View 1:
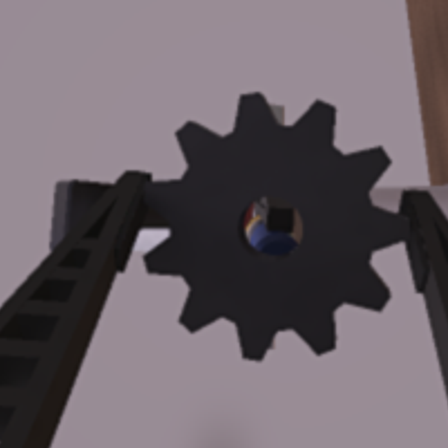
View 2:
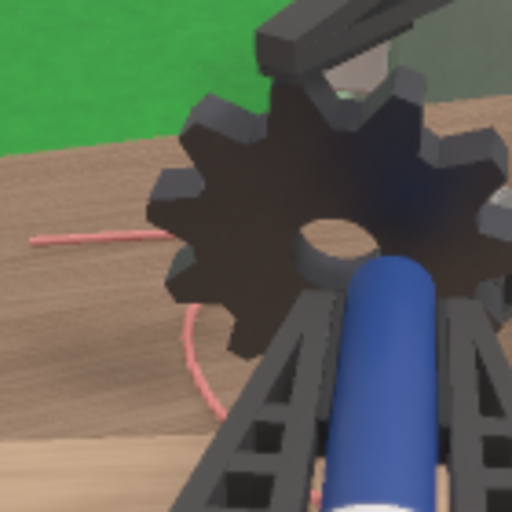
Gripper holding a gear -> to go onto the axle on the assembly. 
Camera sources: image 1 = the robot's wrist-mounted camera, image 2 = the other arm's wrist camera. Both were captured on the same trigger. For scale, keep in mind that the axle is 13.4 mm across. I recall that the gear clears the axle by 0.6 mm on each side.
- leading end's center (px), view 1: (274, 225)
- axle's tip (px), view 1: (277, 260)
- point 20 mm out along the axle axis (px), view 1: (282, 272)
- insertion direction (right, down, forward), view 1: [-0.03, -0.02, 1.00]
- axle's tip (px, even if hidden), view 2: (391, 288)
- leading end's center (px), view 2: (335, 256)
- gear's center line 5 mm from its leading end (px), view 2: (339, 236)
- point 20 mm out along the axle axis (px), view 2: (395, 227)
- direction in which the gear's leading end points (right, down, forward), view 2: [-0.11, 0.68, -0.72]
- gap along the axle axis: 6.5 mm
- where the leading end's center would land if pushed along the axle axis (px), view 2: (332, 276)
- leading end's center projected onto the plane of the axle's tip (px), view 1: (273, 223)
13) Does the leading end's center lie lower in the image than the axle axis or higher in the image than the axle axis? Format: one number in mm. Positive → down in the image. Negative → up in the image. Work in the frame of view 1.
-9.3
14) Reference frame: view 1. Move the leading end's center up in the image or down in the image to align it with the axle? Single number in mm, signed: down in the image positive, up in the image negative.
9.3
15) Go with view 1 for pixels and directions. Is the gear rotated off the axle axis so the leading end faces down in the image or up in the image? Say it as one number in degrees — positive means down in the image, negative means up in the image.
-3
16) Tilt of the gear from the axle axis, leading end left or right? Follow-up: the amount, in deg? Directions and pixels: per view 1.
right, 10°
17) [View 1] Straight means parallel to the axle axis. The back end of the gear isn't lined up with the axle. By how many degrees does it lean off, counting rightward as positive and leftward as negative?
-10°
